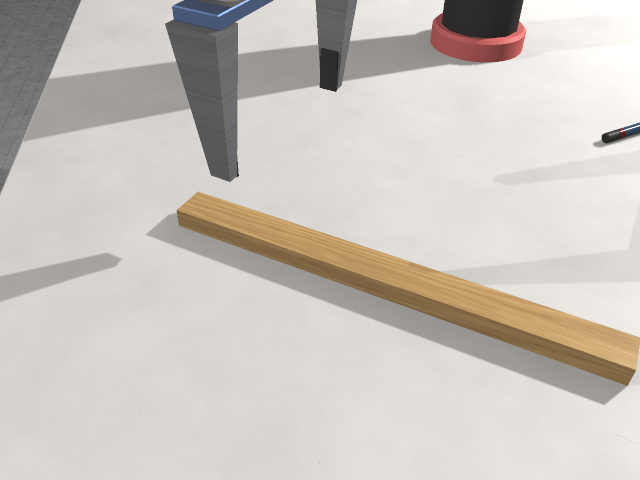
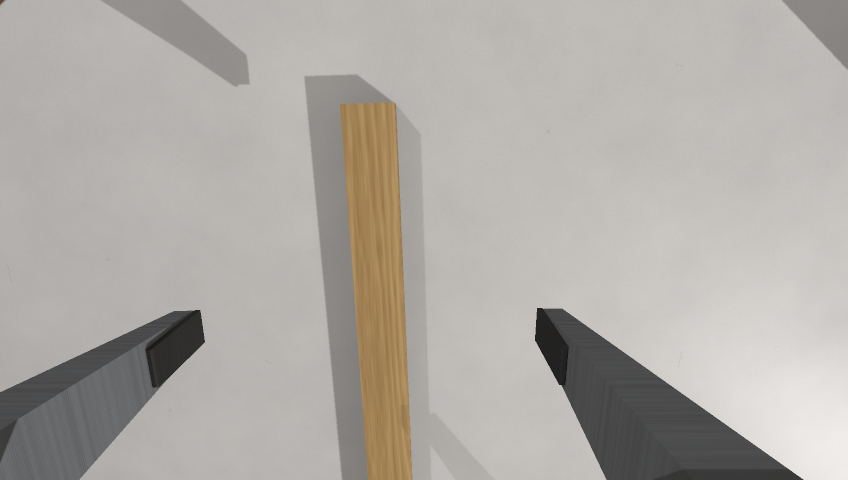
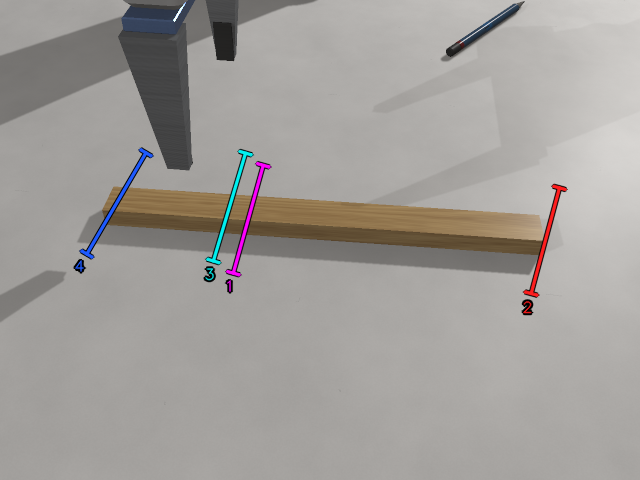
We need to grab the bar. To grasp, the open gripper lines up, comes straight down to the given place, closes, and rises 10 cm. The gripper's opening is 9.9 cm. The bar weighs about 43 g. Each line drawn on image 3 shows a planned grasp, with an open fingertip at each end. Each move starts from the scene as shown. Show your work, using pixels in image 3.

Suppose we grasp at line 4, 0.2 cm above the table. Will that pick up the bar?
Open fingertips: (86, 254) and (146, 152)
Way in: clear.
The fingers overlap it by 1.0 cm from their tips.
Width at the pads: 2.2 cm
Once gripped, the pads press on it head-on.
Weight: about 43 g
Center of mass: (321, 220), 13.0 cm horizontally from the middle of where it's gripped
The pads can hold that.
Answer: Yes.

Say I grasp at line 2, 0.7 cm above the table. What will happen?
Open fingertips: (531, 293) and (559, 187)
Way in: clear.
The fingers overlap it by 0.5 cm from their tips.
They meet a corner or a slope.
That's too steep for friction to hold.
Answer: It slips out as the fingers close.

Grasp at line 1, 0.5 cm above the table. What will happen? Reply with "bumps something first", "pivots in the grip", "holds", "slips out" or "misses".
Open fingertips: (233, 273) and (263, 165)
Way in: clear.
The fingers overlap it by 0.7 cm from their tips.
Width at the pads: 2.2 cm
Once gripped, the pads press on it head-on.
Weight: about 43 g
Center of mass: (321, 220), 4.4 cm horizontally from the middle of where it's gripped
The pads can hold that.
Answer: holds
